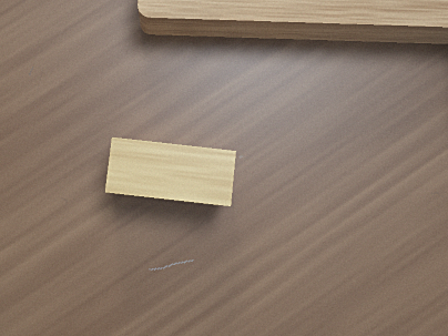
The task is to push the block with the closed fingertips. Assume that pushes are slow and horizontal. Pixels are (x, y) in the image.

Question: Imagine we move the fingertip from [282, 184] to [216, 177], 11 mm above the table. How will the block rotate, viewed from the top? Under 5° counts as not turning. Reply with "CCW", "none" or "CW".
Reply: none
